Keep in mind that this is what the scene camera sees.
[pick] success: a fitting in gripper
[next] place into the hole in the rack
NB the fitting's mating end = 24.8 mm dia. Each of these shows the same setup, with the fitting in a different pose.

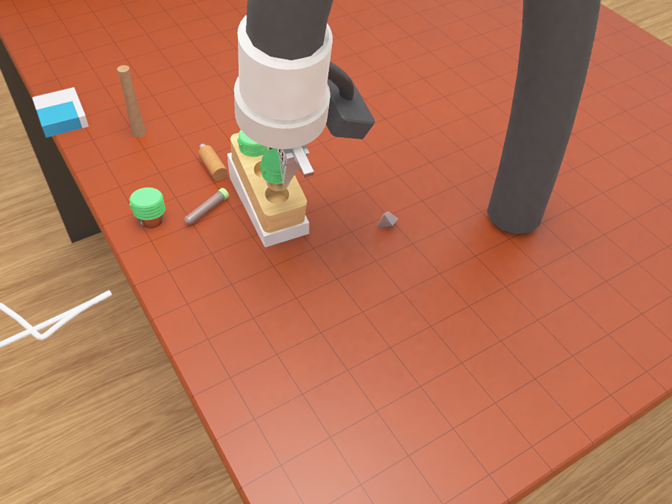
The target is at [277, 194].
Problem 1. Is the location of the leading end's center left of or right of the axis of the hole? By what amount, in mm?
0.0 mm

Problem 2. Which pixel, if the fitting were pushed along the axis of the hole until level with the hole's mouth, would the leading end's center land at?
[277, 194]

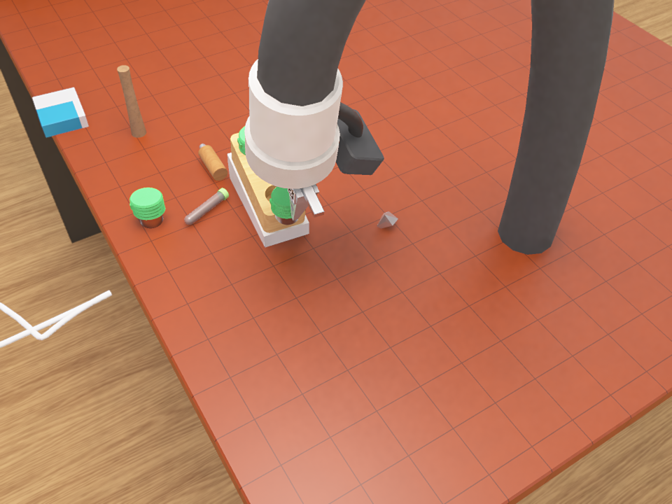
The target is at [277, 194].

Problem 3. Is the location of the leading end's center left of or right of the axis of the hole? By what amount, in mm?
11.8 mm right

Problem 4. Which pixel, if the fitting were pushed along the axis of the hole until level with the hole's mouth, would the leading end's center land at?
[287, 216]

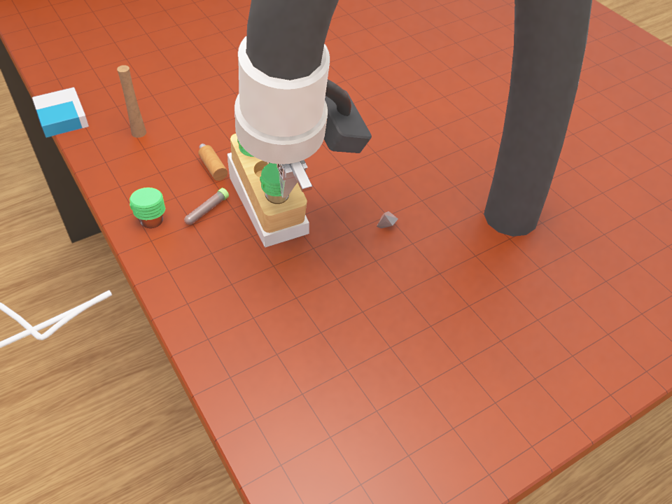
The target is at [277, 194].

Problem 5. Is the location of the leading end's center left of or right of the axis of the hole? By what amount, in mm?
0.0 mm

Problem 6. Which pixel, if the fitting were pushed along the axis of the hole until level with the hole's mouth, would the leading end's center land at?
[277, 194]

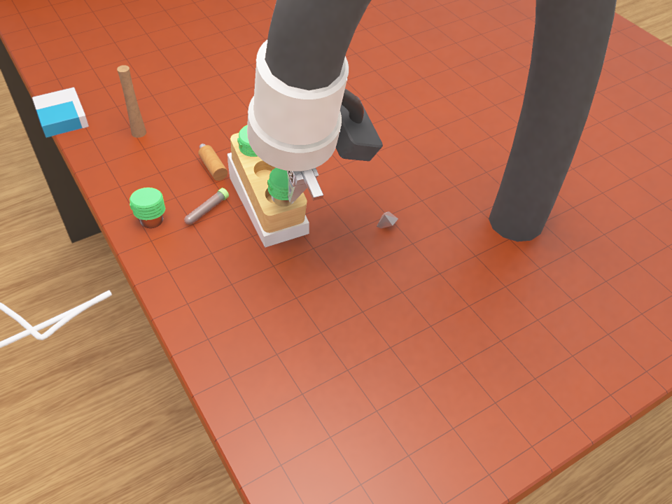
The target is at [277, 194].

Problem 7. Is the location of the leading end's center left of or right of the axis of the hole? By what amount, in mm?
6.6 mm right

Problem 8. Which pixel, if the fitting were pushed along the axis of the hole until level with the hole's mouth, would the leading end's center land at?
[283, 199]

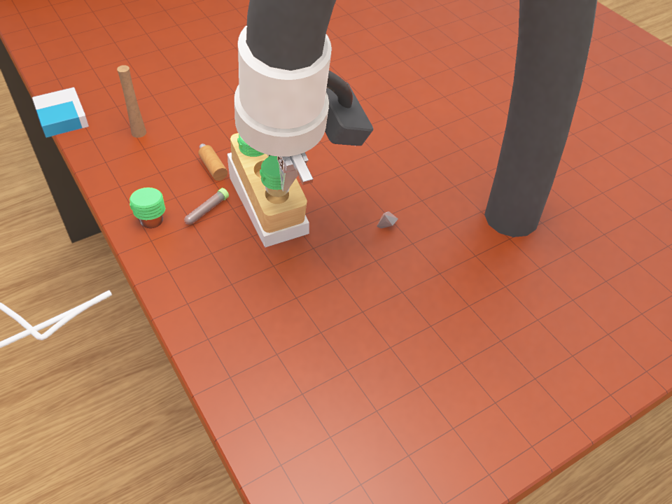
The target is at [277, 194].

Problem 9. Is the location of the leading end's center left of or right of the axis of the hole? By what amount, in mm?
0.1 mm left

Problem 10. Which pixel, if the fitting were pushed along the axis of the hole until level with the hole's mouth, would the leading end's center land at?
[276, 194]

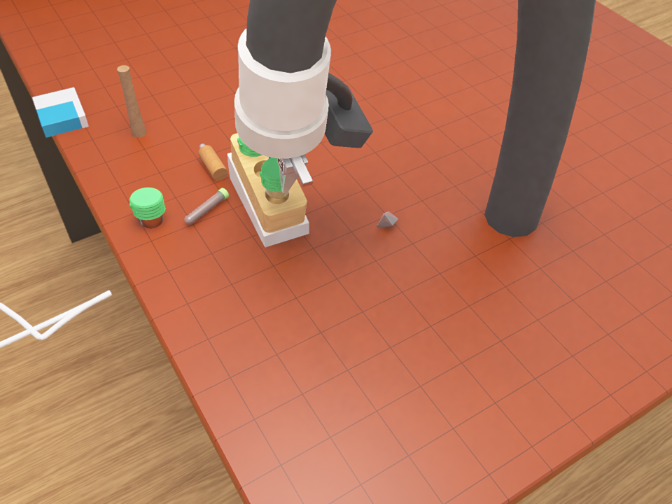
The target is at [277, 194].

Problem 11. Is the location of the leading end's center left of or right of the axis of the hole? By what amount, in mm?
0.0 mm

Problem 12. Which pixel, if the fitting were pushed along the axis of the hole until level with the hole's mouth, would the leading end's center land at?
[277, 194]

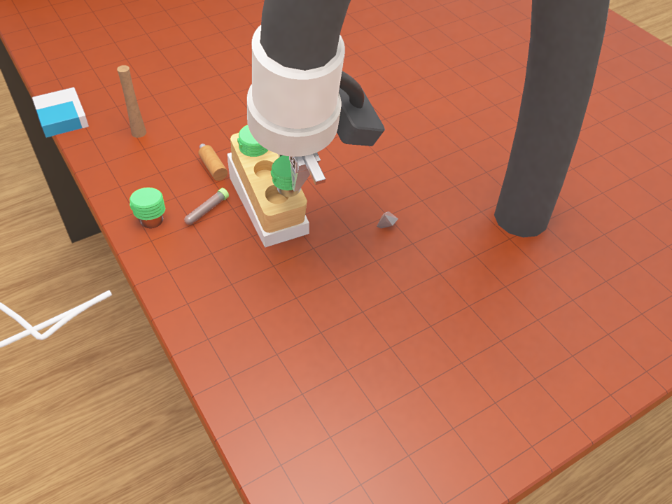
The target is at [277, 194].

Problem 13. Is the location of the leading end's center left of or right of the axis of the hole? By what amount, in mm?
11.9 mm right

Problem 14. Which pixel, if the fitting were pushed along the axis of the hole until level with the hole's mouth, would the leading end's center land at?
[288, 194]

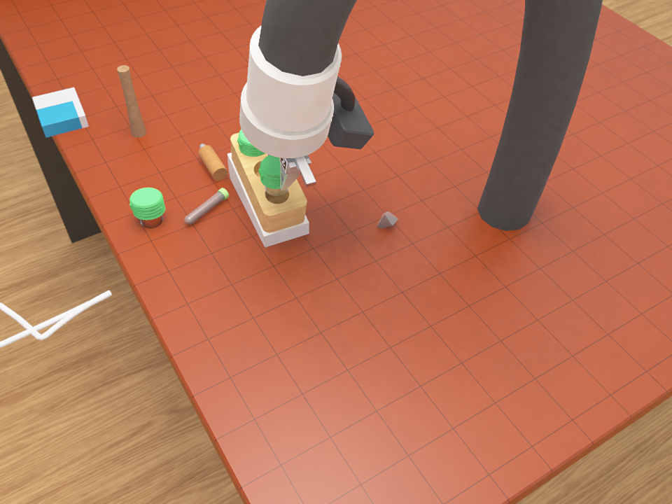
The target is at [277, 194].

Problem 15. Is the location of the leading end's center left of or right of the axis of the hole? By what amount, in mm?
0.9 mm left

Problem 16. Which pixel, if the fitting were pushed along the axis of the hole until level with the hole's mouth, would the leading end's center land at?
[276, 191]
